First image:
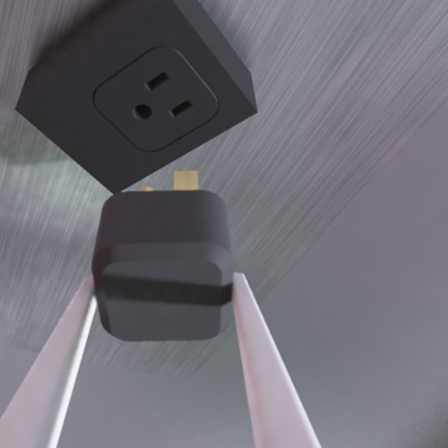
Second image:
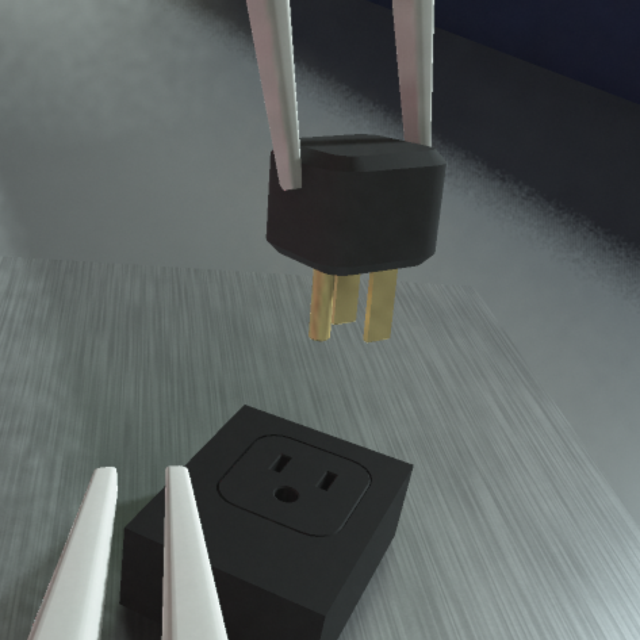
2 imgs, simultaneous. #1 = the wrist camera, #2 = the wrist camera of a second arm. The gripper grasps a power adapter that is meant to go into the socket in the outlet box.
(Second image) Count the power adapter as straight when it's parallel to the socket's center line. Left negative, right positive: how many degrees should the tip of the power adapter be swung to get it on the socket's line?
-5.6°

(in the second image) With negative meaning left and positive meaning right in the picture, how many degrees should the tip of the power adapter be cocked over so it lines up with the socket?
-5.6°

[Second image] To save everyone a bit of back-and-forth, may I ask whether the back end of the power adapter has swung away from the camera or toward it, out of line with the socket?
Away

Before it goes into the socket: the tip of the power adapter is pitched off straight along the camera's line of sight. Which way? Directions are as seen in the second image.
Toward the lens

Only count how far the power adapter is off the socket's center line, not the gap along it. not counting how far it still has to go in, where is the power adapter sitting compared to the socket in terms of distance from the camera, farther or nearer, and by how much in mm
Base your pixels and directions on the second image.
farther, 1.9 mm

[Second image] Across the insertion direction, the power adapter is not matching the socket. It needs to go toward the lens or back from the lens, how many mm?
Toward the lens, 1.9 mm.

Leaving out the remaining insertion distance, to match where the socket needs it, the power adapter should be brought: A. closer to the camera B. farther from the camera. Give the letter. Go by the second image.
A

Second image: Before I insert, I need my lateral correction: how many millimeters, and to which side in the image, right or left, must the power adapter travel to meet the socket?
3.9 mm, left

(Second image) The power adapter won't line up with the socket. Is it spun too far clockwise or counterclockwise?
It's spun 35.2° too far clockwise.

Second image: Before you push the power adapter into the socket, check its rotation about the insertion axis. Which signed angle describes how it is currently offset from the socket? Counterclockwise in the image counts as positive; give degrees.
-35.2°

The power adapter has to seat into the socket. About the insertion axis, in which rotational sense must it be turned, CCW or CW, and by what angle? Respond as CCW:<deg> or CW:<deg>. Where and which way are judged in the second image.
CCW:35.2
